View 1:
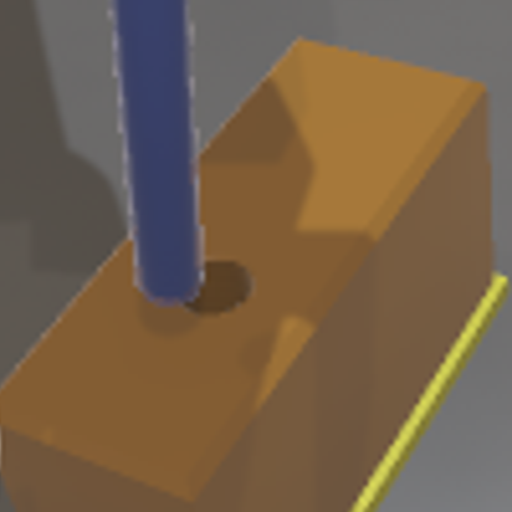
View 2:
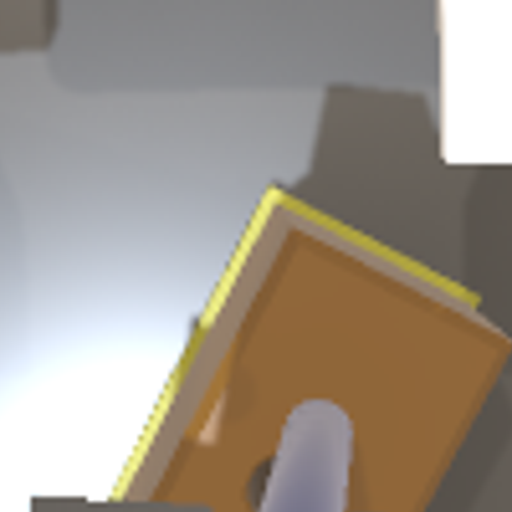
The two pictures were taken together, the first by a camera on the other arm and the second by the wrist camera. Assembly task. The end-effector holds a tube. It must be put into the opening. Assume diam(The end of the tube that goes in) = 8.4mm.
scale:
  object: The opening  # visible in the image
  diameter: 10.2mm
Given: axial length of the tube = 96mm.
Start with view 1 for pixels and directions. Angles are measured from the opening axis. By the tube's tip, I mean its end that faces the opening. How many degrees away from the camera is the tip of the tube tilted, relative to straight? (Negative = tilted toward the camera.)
2°

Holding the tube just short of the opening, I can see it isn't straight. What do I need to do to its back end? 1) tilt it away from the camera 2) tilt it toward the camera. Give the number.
1

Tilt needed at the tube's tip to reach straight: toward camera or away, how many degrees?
Toward, 2°

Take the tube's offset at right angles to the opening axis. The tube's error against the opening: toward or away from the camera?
Toward

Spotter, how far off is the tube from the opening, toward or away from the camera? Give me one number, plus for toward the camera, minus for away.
+9 mm

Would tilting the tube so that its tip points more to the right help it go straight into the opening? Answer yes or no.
yes

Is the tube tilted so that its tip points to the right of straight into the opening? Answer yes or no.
no

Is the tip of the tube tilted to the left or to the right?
The tip is tilted to the left.

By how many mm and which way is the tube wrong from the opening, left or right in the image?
5 mm left

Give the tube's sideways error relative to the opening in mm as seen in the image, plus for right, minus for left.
-5 mm
